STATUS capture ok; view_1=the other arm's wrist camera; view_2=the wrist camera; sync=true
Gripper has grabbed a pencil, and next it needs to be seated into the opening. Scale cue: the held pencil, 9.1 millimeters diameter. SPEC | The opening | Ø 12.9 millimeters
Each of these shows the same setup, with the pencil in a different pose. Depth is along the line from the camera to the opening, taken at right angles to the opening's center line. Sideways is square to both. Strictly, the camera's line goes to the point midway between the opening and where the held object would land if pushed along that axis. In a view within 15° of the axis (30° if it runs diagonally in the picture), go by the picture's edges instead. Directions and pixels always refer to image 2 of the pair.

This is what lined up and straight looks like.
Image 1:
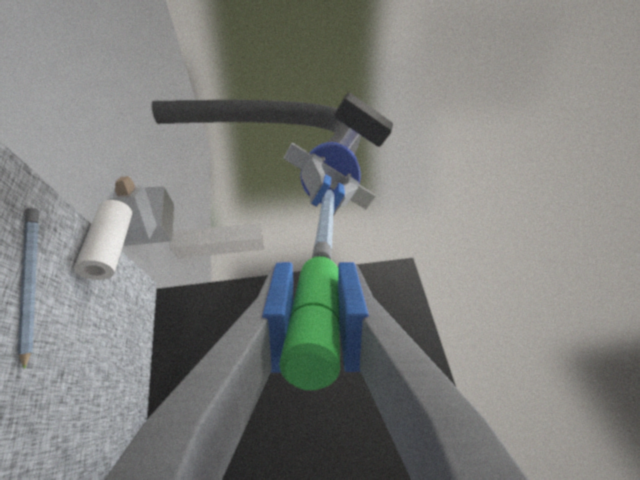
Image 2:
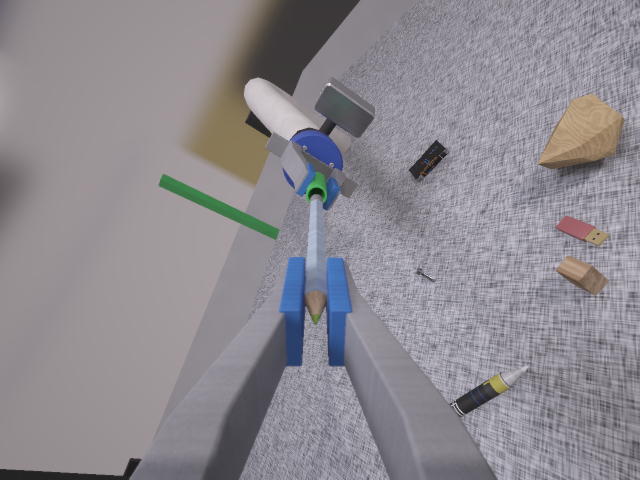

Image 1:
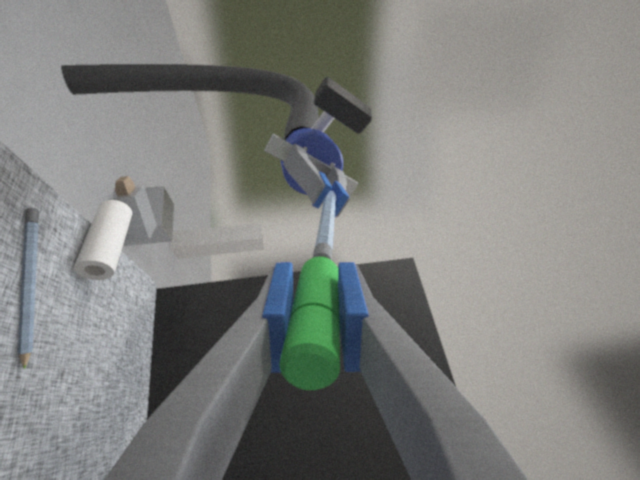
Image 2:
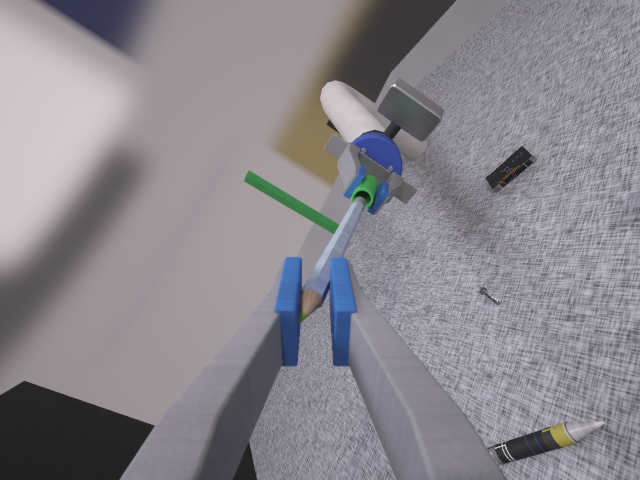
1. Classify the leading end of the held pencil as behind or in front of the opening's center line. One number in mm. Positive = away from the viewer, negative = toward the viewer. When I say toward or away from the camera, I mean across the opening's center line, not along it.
-0.1

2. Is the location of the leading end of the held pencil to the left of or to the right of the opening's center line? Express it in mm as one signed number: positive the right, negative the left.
-0.3

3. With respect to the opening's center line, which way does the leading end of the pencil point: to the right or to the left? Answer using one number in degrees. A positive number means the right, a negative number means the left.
+0.5
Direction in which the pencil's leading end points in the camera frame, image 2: [0.25, -0.37, 0.89]
